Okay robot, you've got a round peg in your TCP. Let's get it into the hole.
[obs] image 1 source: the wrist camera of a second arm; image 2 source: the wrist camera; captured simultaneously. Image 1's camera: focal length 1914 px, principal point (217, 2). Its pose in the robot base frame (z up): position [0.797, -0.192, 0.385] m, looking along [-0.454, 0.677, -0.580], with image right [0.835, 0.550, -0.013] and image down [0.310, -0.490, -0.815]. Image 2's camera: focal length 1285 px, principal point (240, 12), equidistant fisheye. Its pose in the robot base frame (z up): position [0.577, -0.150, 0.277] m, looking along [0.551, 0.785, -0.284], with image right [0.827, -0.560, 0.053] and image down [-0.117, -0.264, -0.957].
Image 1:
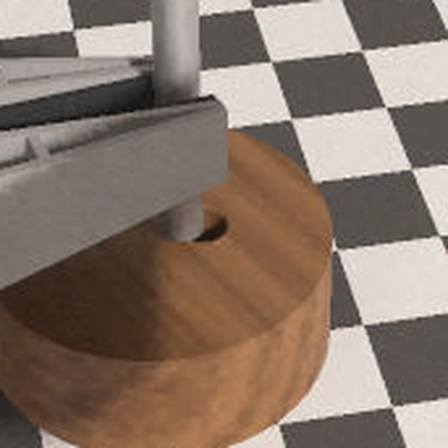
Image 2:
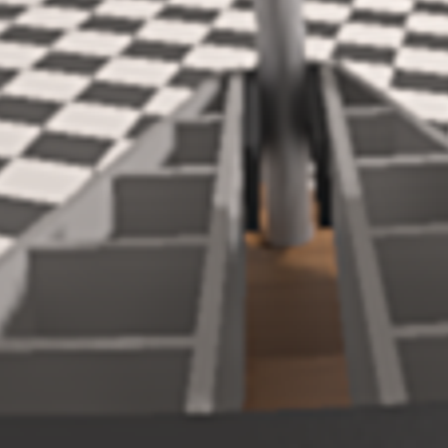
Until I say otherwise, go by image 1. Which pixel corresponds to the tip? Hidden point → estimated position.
(182, 232)
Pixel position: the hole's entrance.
(202, 224)
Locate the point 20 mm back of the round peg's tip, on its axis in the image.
(178, 115)
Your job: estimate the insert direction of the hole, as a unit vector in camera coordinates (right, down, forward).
[0.01, 0.81, 0.58]
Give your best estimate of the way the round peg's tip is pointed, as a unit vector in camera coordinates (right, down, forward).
[0.02, 0.88, 0.48]
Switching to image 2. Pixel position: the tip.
(289, 241)
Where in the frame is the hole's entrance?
(273, 237)
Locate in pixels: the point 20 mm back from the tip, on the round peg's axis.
(283, 106)
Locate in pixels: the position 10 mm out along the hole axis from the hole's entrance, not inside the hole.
(277, 174)
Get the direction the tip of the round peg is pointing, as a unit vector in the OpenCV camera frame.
[0.05, 0.97, 0.25]
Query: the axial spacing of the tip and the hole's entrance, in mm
2
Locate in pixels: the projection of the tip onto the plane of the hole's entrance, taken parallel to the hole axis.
(288, 251)
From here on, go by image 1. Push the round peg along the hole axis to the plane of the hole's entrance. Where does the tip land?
(182, 240)
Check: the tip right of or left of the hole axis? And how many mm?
3 mm left
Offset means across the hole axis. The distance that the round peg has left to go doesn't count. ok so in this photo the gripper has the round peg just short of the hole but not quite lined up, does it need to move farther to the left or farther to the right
farther to the right
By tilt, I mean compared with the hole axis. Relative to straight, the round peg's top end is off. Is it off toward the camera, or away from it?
away
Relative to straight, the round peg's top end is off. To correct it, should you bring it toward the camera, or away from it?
toward
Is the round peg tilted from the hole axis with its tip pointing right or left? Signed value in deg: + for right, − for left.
0
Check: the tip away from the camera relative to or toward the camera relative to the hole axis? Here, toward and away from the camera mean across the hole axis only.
toward
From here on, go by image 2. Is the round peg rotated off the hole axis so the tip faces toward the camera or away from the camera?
toward
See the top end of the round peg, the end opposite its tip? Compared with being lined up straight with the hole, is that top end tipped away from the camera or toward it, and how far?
Away from the camera, 2 degrees.
